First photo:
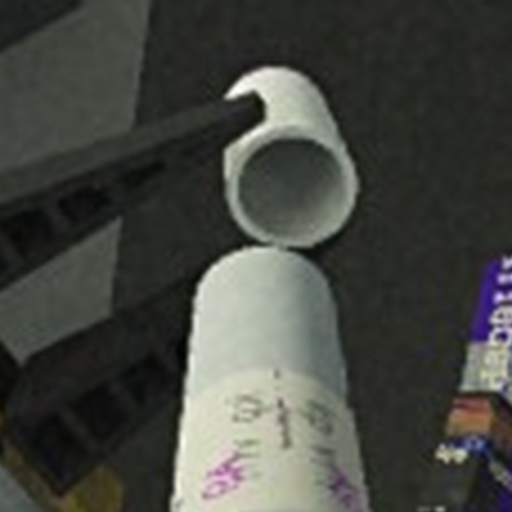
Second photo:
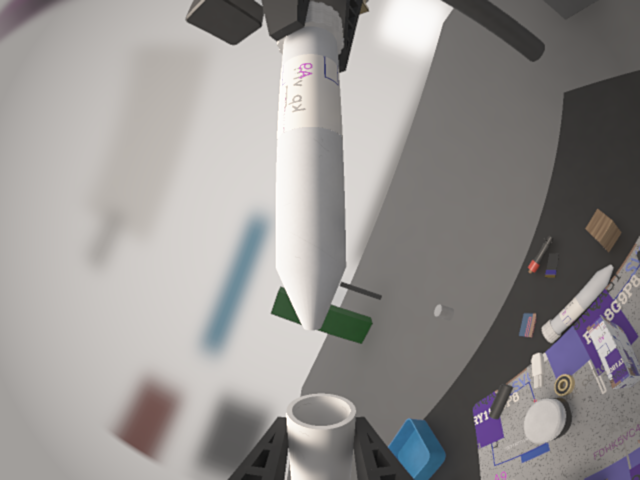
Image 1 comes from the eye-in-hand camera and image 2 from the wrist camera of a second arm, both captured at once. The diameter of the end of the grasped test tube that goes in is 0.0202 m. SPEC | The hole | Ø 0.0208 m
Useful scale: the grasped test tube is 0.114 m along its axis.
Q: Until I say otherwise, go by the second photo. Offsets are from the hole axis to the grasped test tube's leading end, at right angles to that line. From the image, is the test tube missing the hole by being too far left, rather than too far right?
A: Yes
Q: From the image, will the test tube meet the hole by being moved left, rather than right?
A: No
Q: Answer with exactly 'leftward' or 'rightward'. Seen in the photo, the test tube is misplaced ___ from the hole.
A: leftward
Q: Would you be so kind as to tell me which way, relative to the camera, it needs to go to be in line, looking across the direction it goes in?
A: Away from the camera
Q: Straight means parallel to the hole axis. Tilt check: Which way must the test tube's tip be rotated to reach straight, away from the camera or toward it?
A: The tip must be rotated 2.4° toward the camera.
